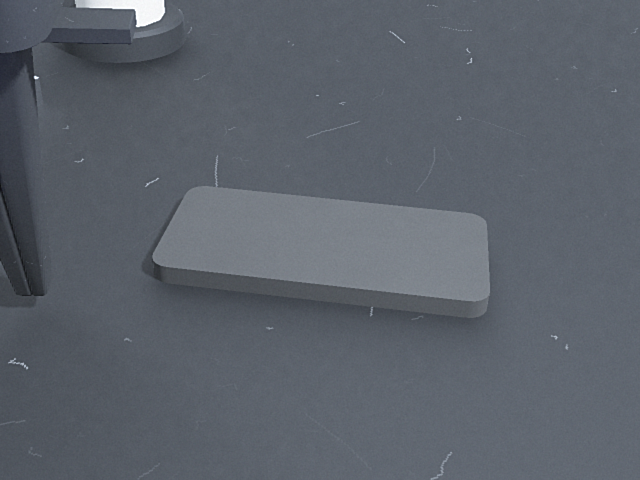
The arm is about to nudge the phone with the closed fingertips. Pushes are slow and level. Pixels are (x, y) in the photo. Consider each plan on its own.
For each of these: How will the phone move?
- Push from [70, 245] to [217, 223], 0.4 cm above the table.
It slides, and turns clockwise by about 5° (seen from above).
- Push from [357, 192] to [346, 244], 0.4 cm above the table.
It slides, and turns clockwise by about 10° (seen from above).
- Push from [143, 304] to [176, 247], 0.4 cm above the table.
It slides, and turns clockwise by about 15° (seen from above).
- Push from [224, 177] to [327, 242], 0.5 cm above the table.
It slides, and turns counterclockwise by about 10° (seen from above).
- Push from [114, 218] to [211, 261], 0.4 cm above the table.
It slides, and turns counterclockwise by about 15° (seen from above).
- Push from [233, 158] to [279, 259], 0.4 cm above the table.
It slides, and turns counterclockwise by about 30° (seen from above).
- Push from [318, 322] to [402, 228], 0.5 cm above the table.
It slides, and turns counterclockwise by about 40° (seen from above).
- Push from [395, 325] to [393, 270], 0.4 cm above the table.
It slides, and turns counterclockwise by about 15° (seen from above).
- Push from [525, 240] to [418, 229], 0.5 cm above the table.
It slides, and turns counterclockwise by about 10° (seen from above).
